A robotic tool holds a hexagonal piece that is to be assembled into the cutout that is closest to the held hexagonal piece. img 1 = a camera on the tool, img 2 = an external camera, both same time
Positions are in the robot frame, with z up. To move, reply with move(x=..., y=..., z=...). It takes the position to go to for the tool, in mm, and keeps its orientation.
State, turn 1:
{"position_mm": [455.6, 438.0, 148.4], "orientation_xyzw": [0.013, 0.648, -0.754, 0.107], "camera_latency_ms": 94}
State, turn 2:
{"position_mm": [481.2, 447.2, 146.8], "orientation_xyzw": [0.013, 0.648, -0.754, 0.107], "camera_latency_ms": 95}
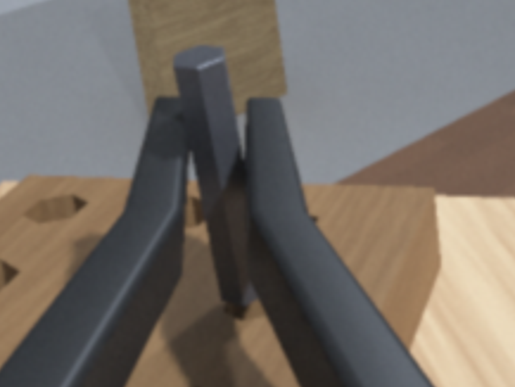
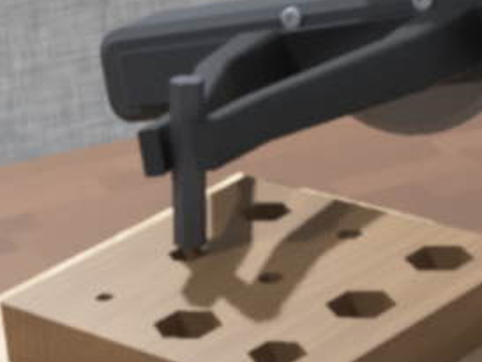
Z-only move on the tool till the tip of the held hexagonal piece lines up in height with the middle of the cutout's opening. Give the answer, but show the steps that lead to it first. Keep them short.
Now at [481.2, 447.2, 146.8]
Move by [0.0, 0.0, -2.1]
x: 481.2 + 0.0 = 481.2
y: 447.2 + 0.0 = 447.2
z: 146.8 - 2.1 = 144.7
Answer: move(x=481.2, y=447.2, z=144.7)
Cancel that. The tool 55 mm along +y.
move(x=481.2, y=502.2, z=146.8)
